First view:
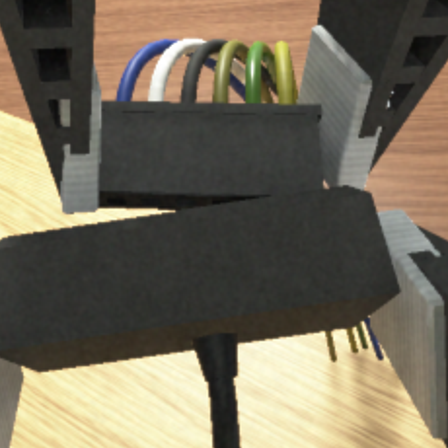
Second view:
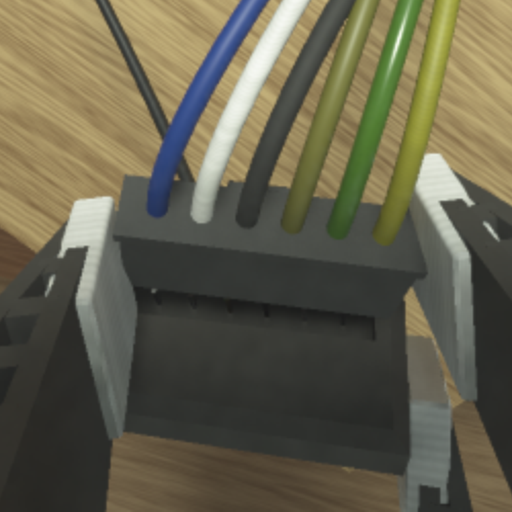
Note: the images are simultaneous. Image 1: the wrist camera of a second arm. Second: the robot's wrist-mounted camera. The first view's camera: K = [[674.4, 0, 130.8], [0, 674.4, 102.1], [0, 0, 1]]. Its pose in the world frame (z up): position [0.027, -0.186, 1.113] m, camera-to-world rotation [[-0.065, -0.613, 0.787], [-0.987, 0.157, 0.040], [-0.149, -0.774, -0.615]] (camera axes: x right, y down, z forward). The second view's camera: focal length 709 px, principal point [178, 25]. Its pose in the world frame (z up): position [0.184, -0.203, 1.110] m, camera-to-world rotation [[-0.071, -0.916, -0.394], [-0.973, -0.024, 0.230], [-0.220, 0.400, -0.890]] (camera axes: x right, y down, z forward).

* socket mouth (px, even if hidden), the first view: [197, 236]
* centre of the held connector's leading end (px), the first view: [203, 203]
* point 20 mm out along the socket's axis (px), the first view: [178, 127]
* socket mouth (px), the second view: [244, 296]
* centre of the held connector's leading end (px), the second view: [256, 274]
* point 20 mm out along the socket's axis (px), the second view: [231, 240]
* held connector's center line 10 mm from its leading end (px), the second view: [263, 245]
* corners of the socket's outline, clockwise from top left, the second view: [130, 258], [374, 282], [375, 341], [119, 311]
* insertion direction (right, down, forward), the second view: [0.16, 0.66, 0.73]
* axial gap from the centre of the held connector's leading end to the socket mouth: 5.8 mm
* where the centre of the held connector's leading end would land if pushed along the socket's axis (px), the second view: [259, 289]
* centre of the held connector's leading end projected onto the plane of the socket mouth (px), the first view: [209, 236]

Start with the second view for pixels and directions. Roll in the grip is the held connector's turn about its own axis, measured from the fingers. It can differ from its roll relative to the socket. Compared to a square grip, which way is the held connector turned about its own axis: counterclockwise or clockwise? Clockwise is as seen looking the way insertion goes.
clockwise

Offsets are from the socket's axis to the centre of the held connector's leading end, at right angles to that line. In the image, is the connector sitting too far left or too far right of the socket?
Right

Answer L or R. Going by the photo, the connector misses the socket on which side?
R

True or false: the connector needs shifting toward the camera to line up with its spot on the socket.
True

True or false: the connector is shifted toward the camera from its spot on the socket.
False

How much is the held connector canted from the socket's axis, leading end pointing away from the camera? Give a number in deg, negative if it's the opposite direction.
2

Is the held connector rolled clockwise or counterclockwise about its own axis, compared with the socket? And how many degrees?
3° counterclockwise

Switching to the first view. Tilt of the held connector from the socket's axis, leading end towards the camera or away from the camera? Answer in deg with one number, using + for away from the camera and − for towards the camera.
-2

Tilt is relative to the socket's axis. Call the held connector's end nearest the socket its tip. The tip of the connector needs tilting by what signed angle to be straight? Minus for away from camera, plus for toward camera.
-2°
